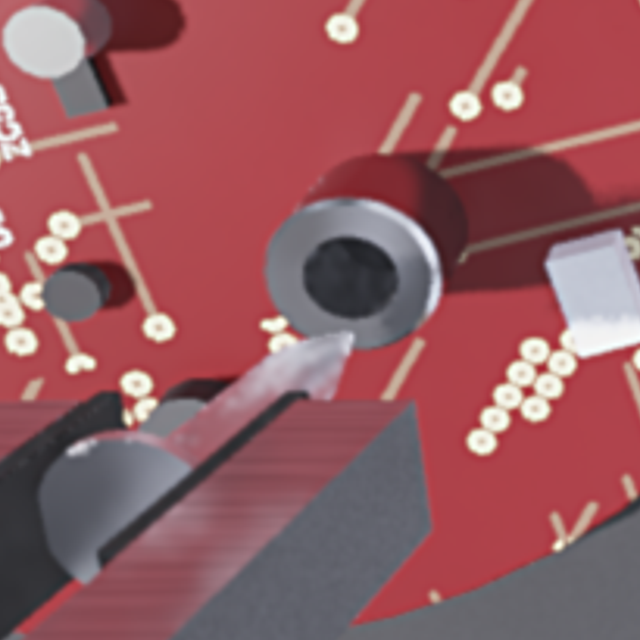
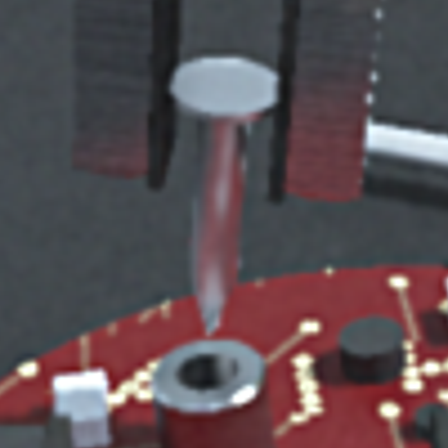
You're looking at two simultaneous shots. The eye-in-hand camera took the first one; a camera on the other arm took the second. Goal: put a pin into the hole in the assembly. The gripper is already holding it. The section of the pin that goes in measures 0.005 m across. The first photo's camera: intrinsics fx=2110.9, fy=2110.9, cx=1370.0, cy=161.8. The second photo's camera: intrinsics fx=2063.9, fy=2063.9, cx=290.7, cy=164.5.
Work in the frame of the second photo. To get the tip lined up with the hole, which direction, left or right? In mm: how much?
left, 0.9 mm
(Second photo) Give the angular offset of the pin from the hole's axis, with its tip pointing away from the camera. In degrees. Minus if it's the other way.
4
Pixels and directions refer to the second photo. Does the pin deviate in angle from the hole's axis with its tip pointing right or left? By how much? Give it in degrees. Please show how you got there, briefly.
Tip at (210, 331)
30 mm back along its center line: (225, 85)
If it were straight, that would be at (173, 79)
The difference has a component of 50.4 px right
At about 10.27 px/mm, that's 50.4 / 10.27 = 4.9 mm
Its back end leans asin(4.9 / 30) = 9° that way, so its tip points left
Final answer: left, 9°
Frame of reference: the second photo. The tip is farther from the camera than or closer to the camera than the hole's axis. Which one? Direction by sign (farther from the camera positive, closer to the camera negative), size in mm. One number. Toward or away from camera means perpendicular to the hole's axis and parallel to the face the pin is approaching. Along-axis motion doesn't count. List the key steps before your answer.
The second photo: tip at (210, 331), hole at (207, 371)
The first photo: tip at (348, 336), hole at (350, 277)
Let g be the gap along the axis, d the offset away from the second photo's camera, and s the offset to the right in the second photo
s ≈ 0.9 mm
In the second photo it looks 4.1 mm out along the axis: 0.82 g + 0.58 d = 4.1
In the first photo it looks 2.2 mm across the axis (right is positive): 0.76 d - 0.65 s = 2.2
Solving: g = 2.4 mm, d = 3.7 mm
Final answer: 3.7
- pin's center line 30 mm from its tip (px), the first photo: (130, 520)
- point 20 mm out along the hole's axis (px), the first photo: (274, 389)
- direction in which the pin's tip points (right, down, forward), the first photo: [-0.02, -0.29, 0.96]
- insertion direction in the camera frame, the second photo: [0.10, 0.86, 0.50]
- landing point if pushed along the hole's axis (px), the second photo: (213, 350)
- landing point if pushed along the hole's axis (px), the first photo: (356, 324)
